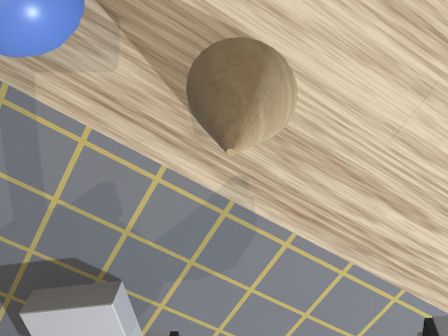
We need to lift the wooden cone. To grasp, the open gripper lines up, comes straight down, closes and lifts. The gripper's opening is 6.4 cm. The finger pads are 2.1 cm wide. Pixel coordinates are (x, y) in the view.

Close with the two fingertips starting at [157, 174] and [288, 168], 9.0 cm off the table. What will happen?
The fingers miss it, and close on air.
